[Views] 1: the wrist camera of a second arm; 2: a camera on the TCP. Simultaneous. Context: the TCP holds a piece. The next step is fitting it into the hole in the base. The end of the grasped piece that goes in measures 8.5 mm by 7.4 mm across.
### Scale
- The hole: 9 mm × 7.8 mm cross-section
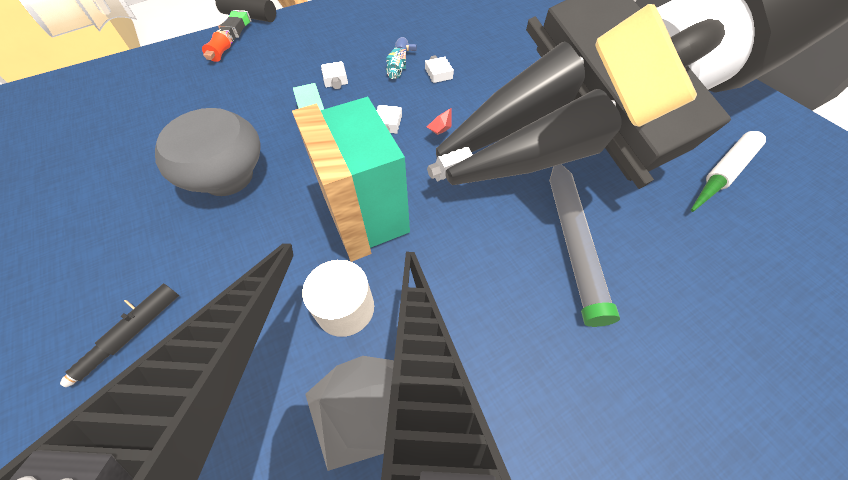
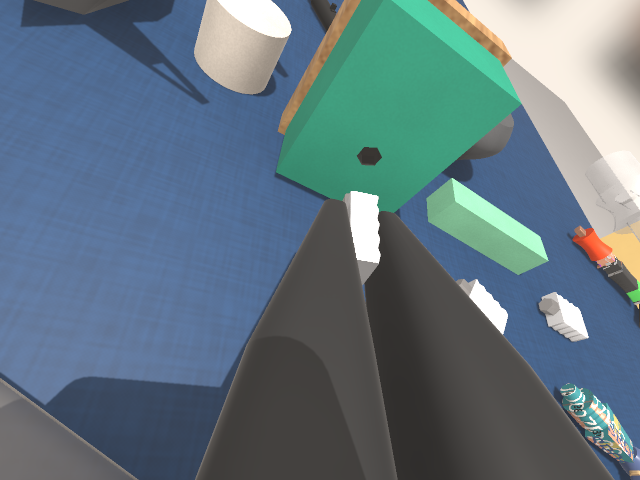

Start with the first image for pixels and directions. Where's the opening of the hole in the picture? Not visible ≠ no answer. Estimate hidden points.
[391, 177]

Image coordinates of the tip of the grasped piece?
[430, 172]

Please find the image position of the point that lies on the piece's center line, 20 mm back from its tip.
[457, 162]

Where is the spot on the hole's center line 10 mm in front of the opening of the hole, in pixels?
[406, 172]

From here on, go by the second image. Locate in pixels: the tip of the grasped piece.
[354, 200]

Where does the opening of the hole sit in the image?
[369, 156]

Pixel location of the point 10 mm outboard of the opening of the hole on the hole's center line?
[369, 175]

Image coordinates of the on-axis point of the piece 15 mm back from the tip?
[354, 240]

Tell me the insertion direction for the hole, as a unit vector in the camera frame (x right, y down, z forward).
[0.08, -0.80, 0.60]

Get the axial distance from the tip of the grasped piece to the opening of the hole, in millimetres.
23.4 mm

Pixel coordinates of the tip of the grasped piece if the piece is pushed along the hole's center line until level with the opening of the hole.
[356, 152]

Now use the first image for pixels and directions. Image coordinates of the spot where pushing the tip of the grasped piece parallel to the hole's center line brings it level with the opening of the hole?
[394, 184]

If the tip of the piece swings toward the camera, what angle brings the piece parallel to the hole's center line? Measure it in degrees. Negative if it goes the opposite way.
-4.3

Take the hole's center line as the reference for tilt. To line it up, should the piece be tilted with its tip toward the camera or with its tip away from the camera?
Tilt it 4.3° with its tip away from the camera.

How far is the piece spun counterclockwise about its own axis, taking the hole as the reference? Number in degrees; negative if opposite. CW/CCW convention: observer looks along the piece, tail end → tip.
17.2

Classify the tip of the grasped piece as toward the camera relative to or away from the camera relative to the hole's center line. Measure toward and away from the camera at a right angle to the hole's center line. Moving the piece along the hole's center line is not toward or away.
toward

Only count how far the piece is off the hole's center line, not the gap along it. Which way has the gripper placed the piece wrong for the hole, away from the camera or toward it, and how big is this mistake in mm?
Toward the camera, 2.3 mm.

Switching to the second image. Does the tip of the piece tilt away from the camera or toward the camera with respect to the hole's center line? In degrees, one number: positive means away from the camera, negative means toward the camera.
-4.3

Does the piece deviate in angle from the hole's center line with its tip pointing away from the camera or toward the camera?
toward
